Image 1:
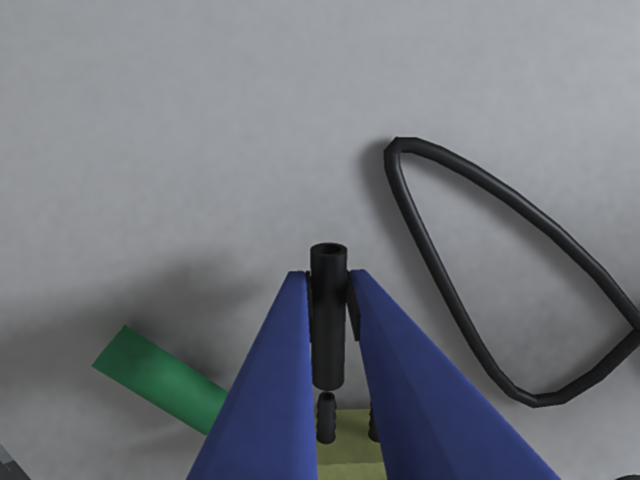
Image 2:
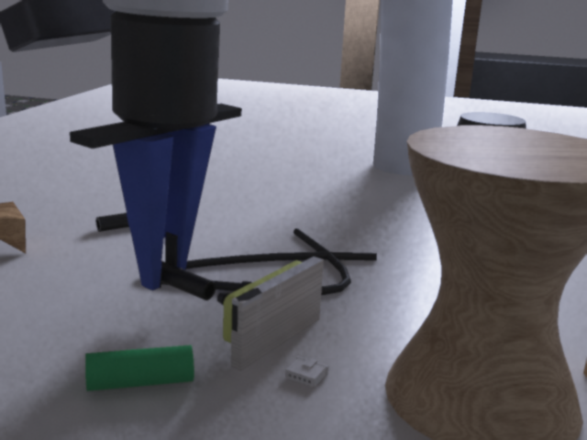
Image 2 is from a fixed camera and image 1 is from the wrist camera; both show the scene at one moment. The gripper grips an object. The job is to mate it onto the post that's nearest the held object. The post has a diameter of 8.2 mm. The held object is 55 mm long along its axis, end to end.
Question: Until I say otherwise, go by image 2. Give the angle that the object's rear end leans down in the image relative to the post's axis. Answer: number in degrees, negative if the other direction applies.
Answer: -1
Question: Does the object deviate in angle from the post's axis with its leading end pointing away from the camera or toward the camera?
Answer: away
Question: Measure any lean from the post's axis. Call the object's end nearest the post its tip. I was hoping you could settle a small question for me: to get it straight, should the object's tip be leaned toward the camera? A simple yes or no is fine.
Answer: Yes
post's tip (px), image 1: (326, 396)
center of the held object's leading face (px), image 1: (327, 380)
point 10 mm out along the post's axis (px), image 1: (327, 375)
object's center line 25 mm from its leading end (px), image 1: (328, 324)
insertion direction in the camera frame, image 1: [-0.01, 0.95, 0.32]
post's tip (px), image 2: (220, 297)
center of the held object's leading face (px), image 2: (209, 291)
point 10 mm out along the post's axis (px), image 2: (207, 292)
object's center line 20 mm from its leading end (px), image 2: (185, 280)
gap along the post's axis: 8.6 mm
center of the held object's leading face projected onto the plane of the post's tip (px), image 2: (220, 295)
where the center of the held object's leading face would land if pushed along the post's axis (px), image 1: (327, 398)
